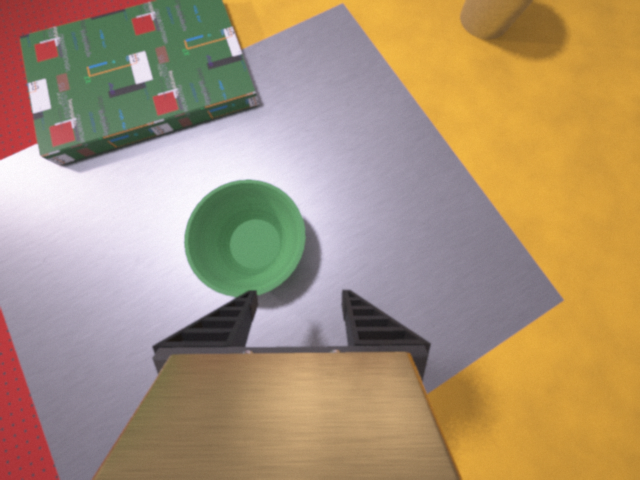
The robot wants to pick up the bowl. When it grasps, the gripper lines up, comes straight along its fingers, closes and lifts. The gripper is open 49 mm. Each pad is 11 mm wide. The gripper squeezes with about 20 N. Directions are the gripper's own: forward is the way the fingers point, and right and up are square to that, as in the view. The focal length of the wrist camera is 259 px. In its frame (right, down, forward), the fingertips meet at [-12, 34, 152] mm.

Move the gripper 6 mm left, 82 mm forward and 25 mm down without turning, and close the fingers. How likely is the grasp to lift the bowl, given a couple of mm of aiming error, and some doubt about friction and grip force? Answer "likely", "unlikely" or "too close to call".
unlikely

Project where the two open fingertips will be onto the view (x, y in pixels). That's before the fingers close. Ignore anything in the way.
[272, 266] and [325, 265]

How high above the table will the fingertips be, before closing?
15 mm
